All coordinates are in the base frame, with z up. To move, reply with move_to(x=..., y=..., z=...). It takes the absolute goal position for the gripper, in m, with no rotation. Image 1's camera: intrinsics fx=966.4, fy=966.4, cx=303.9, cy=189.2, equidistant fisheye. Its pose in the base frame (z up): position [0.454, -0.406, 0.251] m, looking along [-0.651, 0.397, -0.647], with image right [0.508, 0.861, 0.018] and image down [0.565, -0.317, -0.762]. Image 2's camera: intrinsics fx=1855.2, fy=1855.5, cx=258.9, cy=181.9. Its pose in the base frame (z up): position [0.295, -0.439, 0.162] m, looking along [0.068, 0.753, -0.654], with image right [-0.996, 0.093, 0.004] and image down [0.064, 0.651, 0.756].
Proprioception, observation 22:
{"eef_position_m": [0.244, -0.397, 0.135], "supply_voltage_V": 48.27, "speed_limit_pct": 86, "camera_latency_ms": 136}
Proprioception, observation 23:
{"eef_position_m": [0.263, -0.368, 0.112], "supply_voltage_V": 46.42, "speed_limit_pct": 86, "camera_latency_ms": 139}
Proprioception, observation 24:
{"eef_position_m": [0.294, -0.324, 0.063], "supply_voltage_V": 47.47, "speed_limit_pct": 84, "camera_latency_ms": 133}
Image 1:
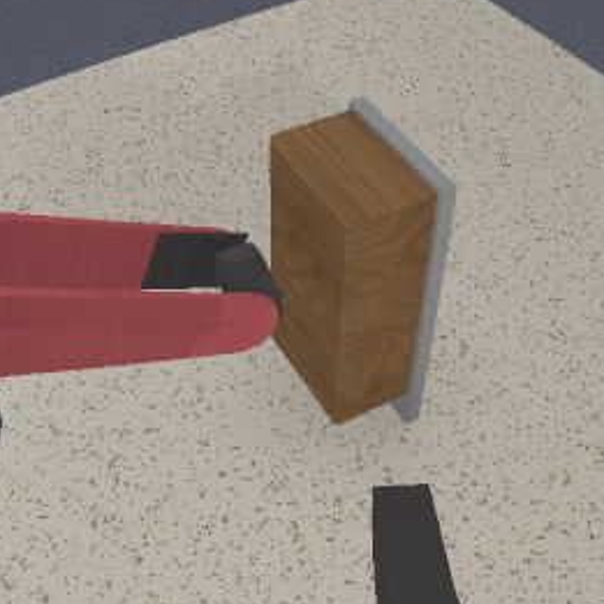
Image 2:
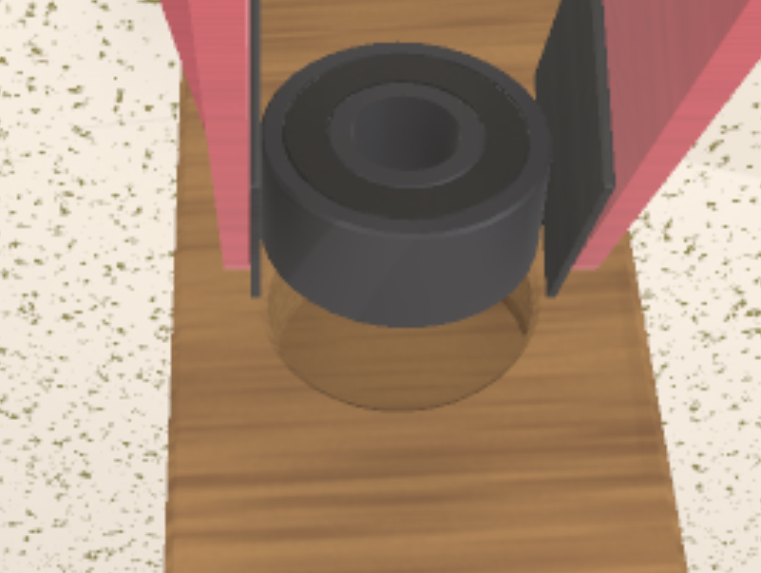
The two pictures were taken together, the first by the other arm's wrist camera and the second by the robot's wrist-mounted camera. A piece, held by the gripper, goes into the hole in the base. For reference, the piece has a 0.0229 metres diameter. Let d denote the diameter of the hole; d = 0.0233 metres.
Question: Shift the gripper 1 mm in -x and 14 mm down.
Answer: move_to(x=0.293, y=-0.324, z=0.049)

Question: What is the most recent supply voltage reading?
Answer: 47.47 V
